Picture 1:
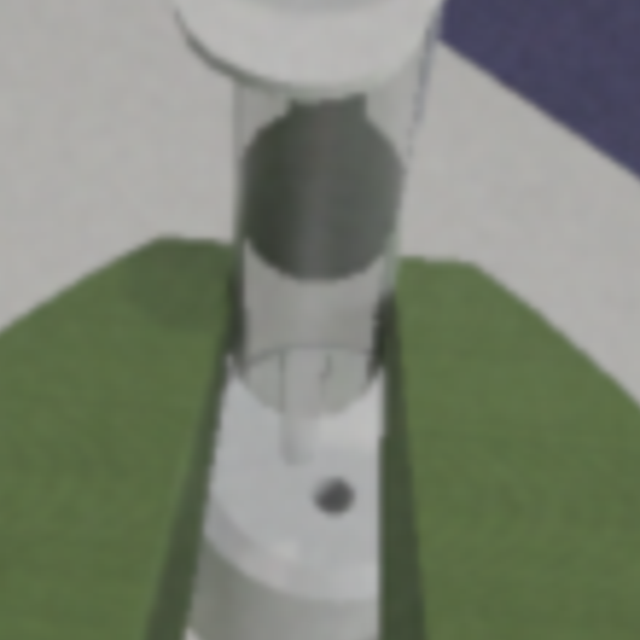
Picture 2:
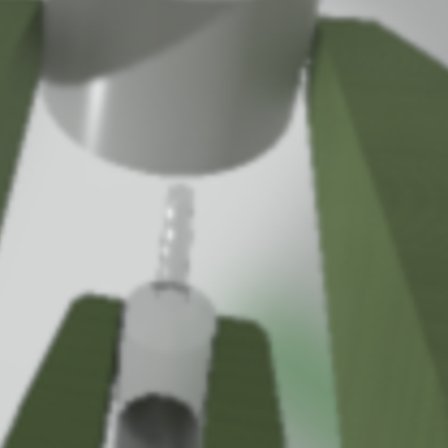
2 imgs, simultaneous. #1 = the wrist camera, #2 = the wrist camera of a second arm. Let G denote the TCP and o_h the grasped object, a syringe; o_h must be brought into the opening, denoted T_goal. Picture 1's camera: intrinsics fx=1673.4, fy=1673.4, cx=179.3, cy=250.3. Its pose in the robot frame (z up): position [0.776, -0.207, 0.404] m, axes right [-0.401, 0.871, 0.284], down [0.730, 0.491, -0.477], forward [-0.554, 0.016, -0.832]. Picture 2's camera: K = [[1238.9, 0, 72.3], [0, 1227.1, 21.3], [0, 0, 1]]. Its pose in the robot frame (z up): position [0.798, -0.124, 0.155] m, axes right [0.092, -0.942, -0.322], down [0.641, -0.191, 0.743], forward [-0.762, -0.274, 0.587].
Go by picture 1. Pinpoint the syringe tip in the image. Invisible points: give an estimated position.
[298, 450]

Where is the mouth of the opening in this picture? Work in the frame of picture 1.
[333, 495]

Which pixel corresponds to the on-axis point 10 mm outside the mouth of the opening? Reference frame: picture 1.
[344, 448]

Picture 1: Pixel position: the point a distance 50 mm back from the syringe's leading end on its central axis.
[321, 180]

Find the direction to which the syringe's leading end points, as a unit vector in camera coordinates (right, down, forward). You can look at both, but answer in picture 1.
[0.03, 0.50, 0.86]

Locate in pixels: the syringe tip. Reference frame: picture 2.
[181, 192]

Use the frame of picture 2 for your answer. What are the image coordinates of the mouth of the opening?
[154, 124]

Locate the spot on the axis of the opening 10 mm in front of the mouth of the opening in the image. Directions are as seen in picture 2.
[146, 179]

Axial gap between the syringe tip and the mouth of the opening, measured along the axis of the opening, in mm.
10.1 mm

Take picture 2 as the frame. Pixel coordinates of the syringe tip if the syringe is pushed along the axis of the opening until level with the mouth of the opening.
[190, 136]

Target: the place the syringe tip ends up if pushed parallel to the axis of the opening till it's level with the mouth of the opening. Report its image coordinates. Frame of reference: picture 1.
[288, 498]

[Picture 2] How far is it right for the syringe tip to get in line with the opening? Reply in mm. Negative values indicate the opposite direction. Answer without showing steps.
-4.6

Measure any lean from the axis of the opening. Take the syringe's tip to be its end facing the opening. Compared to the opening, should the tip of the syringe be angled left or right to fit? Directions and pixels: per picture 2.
Right.

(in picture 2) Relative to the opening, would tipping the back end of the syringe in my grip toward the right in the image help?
No

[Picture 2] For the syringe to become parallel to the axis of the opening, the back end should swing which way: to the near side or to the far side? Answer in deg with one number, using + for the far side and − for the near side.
6

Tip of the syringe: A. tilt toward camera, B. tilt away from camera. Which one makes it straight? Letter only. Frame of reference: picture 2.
A

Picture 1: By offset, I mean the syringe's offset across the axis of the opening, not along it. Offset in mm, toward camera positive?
1.5 mm

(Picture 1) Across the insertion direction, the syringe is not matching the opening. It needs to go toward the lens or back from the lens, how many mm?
Back from the lens, 1.5 mm.

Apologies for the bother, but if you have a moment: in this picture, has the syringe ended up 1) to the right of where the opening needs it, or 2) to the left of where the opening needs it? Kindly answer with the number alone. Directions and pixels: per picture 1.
2

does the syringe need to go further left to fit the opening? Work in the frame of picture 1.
no
